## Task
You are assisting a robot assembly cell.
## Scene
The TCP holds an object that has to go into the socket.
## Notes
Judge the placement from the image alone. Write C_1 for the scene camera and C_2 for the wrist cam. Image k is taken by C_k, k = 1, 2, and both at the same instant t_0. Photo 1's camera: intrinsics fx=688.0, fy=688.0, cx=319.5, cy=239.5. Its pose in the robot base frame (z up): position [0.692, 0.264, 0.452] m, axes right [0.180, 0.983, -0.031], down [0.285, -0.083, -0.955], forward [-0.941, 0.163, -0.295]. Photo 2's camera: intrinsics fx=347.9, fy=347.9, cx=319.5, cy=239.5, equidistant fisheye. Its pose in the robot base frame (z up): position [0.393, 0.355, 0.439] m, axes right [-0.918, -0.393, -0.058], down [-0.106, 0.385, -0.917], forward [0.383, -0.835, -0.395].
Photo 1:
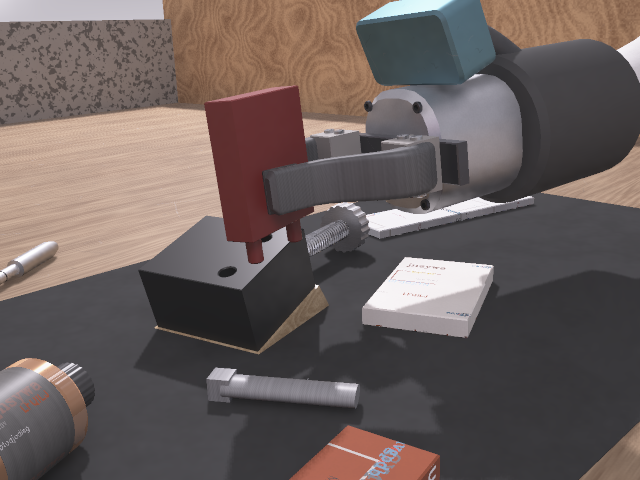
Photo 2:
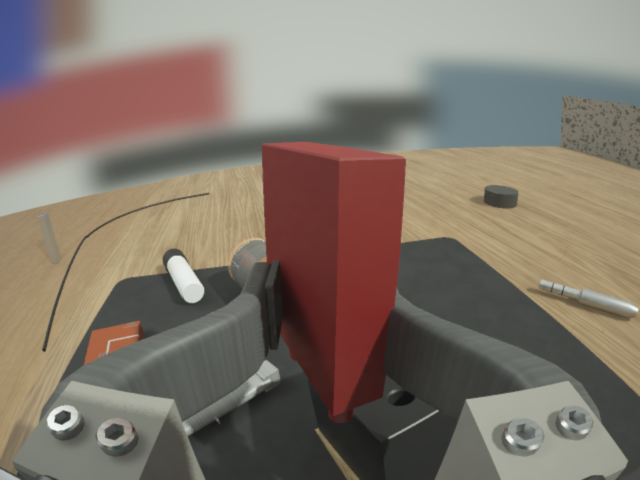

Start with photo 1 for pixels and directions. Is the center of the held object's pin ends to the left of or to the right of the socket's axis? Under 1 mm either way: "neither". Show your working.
Tip at (276, 250), socket at (245, 254)
Gap along the axis ≈ 5.0 mm
Pushed straight in, it lands at (278, 261)
Its miss has a component of 30.4 px to the right
Scale that way ≈ 2.38 px/mm
Offset = 30.4 / 2.38 = 12.8 mm
=> Right
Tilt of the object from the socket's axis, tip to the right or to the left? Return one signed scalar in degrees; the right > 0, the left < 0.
-5
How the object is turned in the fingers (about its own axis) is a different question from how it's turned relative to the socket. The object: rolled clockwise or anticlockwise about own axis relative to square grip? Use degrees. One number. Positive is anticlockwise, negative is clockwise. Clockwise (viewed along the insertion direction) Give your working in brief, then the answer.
Across its tip, its midline runs from (270, 250) to (282, 251)
Square in the fingers, that would run from (272, 249) to (280, 252)
So it's rolled about 25° anticlockwise
=> 25
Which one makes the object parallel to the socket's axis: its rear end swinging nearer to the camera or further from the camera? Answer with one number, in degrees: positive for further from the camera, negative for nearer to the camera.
-13
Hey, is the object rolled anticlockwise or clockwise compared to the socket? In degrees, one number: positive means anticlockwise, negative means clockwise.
-1
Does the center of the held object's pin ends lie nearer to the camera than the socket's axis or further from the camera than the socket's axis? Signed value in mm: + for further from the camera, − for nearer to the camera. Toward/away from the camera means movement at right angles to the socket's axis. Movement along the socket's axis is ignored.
-12.1
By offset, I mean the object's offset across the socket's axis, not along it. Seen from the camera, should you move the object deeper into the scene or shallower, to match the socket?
Deeper
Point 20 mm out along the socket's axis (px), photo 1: (235, 213)
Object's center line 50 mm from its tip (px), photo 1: (258, 129)
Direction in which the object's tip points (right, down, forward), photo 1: [0.12, 0.95, 0.28]
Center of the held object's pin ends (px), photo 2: (318, 383)
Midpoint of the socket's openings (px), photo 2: (374, 377)
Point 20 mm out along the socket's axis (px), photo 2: (366, 319)
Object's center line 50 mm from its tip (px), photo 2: (317, 210)
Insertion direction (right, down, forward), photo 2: [0.17, 0.97, 0.17]
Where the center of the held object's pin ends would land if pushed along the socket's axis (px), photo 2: (321, 397)
